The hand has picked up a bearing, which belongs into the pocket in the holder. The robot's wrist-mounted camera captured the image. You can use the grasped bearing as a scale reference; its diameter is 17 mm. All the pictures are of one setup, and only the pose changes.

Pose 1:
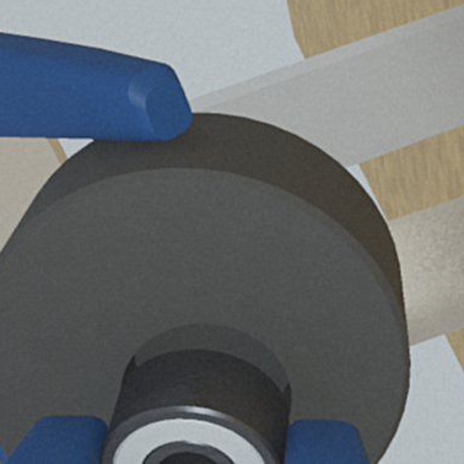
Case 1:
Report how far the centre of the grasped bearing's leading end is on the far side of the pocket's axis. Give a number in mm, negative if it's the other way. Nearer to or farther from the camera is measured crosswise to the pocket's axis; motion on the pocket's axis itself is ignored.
-0.1
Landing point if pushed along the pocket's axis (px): (206, 397)

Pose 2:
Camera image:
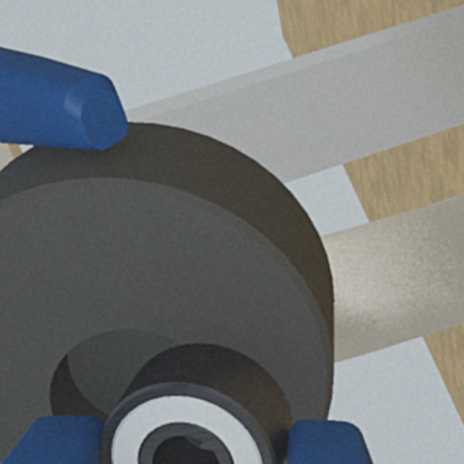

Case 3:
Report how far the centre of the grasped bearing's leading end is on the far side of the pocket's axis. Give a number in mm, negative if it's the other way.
-3.3
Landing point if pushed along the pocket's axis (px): (214, 391)

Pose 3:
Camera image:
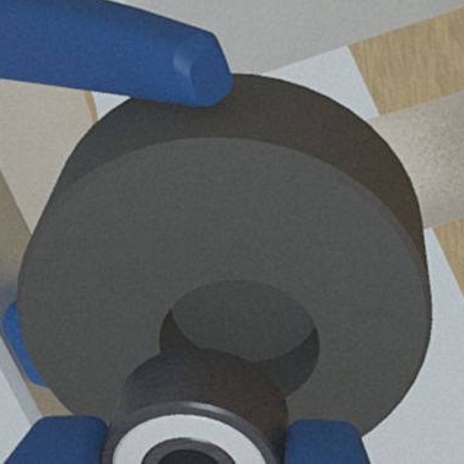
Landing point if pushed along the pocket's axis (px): (215, 344)
